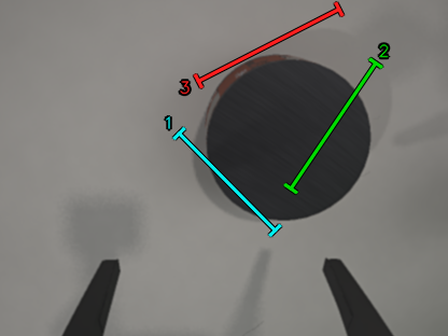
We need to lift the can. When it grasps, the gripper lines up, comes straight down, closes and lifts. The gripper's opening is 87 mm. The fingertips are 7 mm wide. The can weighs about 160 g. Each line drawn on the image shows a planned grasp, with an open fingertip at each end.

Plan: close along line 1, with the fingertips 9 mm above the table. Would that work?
No
